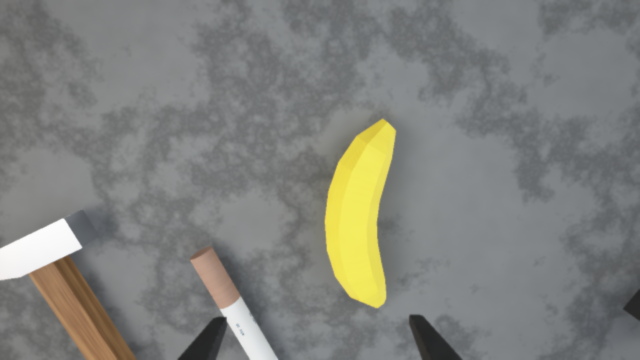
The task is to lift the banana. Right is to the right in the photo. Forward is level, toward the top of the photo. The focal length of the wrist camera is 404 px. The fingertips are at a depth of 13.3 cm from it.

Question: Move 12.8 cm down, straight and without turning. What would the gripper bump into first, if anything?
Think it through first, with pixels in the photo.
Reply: Path of the gripper's tip: (318, 320) to (317, 208)
Height above the table: 14.3 cm to 1.5 cm
After 11.5 cm, a finger hits the banana at (367, 217).
Answer: The banana

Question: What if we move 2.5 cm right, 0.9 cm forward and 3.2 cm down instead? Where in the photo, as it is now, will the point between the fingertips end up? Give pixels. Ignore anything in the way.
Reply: (379, 254)

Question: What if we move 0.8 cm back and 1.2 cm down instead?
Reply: (318, 322)

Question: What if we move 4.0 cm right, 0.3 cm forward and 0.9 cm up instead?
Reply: (448, 328)
